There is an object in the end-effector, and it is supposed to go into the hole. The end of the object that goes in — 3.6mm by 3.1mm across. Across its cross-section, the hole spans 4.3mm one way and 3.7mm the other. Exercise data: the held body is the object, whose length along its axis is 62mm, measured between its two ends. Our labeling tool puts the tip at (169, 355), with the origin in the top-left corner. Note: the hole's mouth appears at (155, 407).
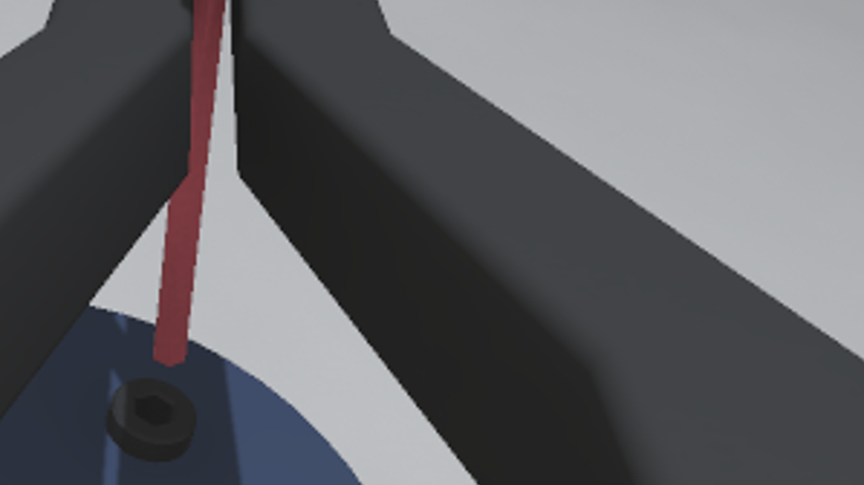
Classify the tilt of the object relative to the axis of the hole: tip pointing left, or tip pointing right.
right
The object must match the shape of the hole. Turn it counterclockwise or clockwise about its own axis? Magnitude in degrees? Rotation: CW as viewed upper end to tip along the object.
0 degrees
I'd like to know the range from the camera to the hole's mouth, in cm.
13.8 cm
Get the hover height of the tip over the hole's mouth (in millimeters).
5.6 mm
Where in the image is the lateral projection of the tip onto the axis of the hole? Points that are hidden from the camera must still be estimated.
(168, 364)
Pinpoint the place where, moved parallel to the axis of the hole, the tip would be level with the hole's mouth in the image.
(155, 398)
